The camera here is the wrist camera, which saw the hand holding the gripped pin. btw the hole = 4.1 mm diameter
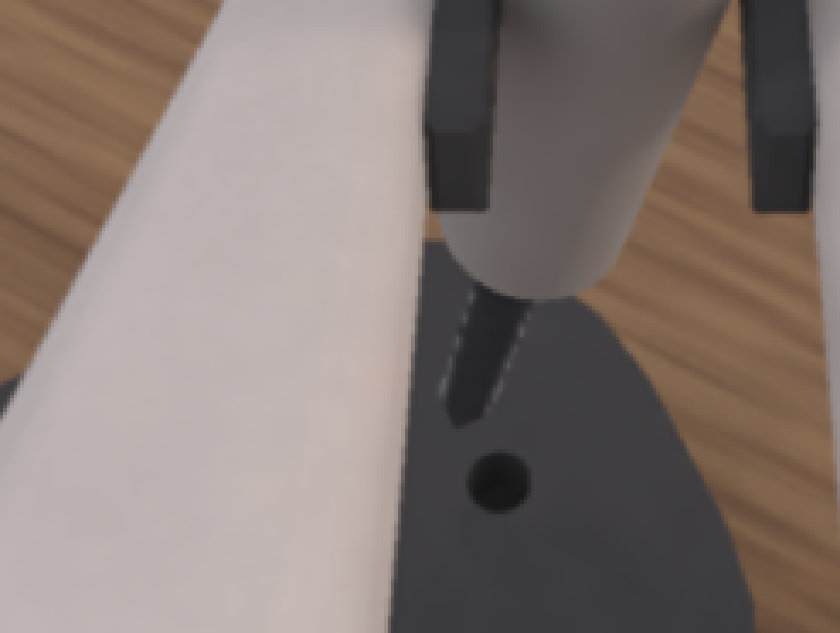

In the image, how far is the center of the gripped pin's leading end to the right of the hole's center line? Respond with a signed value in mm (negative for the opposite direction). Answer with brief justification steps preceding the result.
Leading end at (456, 425), hole at (499, 482)
Gap along the axis ≈ 9.4 mm
Pushed straight in, it lands at (465, 480)
Its miss has a component of 33.2 px left
Scale that way ≈ 16.0 px/mm
Offset = 33.2 / 16.0 = 2.1 mm
So: -2.1
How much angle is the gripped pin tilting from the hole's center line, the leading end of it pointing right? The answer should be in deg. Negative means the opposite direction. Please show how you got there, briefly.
Leading end at (456, 425)
30 mm back along its center line: (541, 191)
If it were straight, that would be at (420, 196)
The difference has a component of 120.5 px right
At about 20.67 px/mm, that's 120.5 / 20.67 = 5.8 mm
Its rear end leans asin(5.8 / 30) = 11° that way, so its leading end points left
So: -11
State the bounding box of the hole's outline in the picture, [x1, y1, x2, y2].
[466, 451, 532, 513]
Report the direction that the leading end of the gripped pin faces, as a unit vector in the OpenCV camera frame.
[-0.20, 0.49, 0.85]
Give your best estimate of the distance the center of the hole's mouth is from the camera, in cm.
15.2 cm
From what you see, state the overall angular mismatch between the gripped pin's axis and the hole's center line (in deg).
11
